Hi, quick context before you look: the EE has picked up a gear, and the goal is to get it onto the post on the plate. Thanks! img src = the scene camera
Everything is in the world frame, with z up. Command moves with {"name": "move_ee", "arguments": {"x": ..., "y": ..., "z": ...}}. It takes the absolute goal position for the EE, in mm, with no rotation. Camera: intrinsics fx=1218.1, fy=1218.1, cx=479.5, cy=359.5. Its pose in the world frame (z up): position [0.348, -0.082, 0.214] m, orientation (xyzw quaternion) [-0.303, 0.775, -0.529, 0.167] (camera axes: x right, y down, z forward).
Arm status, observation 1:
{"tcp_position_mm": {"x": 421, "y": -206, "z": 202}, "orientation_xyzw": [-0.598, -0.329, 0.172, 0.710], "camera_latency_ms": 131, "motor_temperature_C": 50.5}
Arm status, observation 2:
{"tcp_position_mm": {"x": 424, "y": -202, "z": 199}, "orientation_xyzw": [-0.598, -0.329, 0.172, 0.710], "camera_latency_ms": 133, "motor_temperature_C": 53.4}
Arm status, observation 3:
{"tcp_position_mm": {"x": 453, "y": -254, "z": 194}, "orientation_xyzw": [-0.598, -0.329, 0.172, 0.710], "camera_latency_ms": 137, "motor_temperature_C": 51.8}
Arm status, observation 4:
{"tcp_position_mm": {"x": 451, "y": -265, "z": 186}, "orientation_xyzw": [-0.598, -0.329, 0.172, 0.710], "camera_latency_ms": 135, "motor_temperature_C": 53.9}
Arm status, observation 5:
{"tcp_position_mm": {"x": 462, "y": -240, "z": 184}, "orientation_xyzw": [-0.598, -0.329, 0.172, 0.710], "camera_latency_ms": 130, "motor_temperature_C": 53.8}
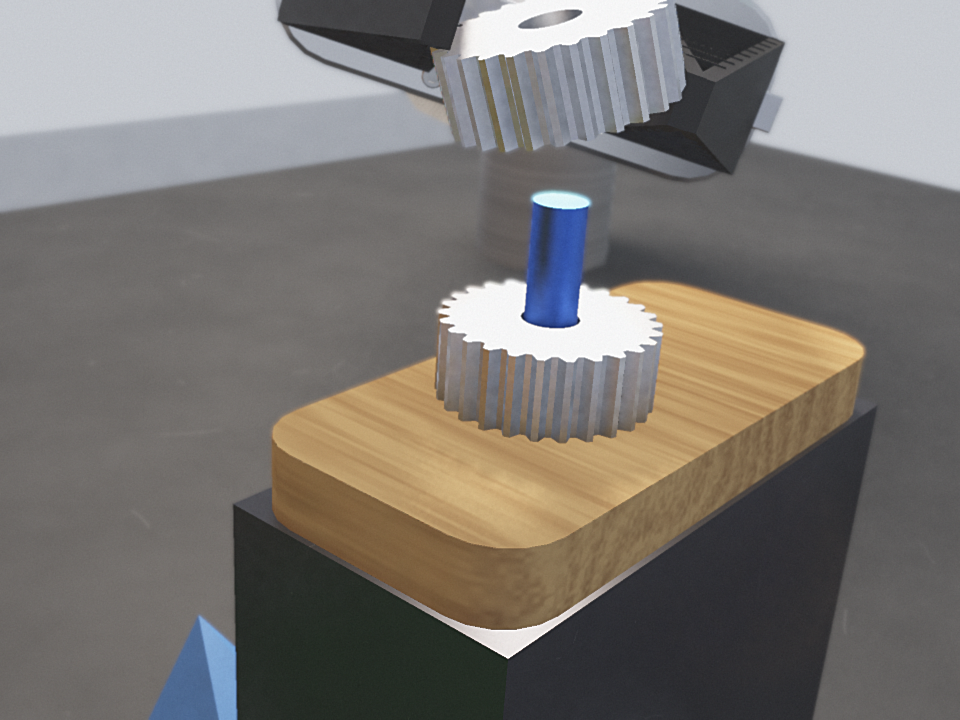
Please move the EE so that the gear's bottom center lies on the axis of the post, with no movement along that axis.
{"name": "move_ee", "arguments": {"x": 461, "y": -240, "z": 184}}
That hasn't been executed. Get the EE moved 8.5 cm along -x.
{"name": "move_ee", "arguments": {"x": 377, "y": -240, "z": 184}}
